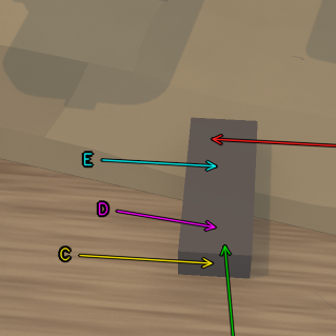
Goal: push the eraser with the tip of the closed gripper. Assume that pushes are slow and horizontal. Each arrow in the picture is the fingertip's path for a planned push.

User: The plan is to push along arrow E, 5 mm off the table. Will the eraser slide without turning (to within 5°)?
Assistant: No.
